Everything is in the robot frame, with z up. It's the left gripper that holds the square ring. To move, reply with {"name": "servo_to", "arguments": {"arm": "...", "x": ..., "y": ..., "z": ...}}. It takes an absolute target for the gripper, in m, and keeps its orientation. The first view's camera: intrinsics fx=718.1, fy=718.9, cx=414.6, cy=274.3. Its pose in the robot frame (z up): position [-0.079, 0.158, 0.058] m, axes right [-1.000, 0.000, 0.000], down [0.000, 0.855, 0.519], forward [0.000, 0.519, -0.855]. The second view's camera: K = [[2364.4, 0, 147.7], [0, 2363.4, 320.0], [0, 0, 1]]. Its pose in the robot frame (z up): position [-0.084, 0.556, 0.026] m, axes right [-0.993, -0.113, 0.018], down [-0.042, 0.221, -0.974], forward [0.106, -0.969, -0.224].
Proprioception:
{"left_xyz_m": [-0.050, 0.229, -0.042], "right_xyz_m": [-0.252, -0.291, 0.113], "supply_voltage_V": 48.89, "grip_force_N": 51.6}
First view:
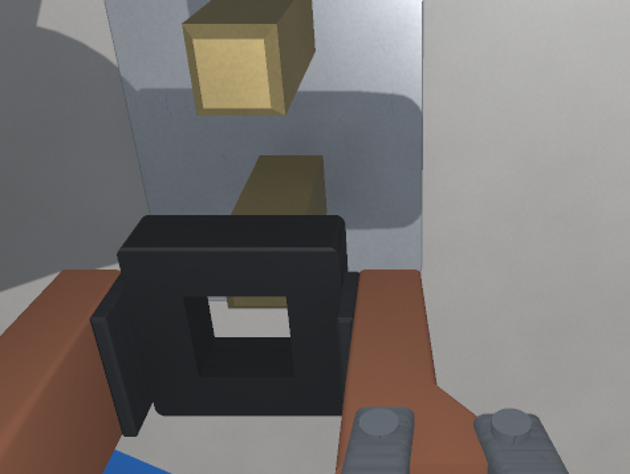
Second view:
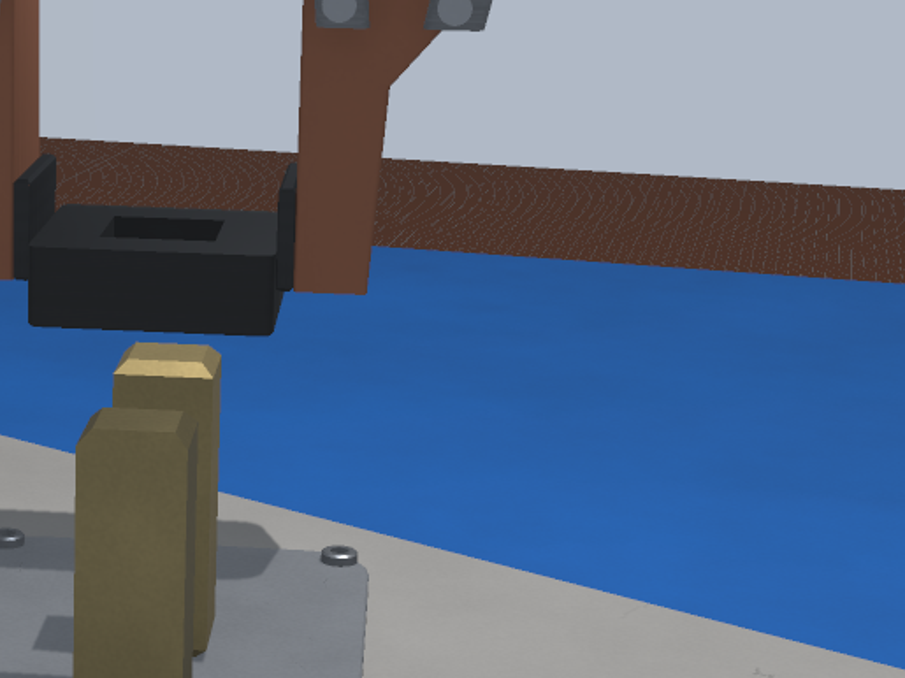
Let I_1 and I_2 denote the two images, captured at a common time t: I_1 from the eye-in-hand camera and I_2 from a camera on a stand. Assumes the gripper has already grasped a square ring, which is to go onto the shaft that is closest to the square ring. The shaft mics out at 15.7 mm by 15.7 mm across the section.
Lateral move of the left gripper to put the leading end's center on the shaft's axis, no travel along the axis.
{"name": "servo_to", "arguments": {"arm": "left", "x": -0.048, "y": 0.235, "z": -0.042}}
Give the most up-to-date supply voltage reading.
48.89 V
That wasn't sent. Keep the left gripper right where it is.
{"name": "servo_to", "arguments": {"arm": "left", "x": -0.050, "y": 0.229, "z": -0.042}}
